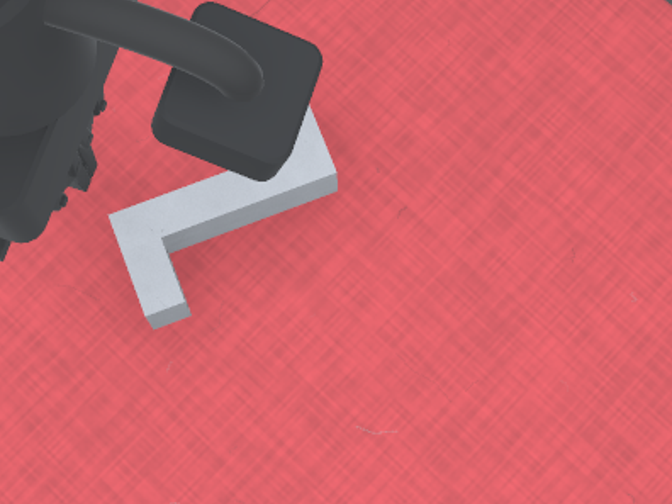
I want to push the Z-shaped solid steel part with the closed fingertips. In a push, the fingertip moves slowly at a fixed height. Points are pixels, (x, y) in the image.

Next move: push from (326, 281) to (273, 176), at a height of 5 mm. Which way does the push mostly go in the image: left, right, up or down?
up

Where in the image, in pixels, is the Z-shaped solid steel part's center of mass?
(225, 202)

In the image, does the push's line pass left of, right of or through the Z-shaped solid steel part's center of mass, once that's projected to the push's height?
Right of it

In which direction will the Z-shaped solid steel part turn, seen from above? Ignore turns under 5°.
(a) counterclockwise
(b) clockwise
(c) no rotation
a
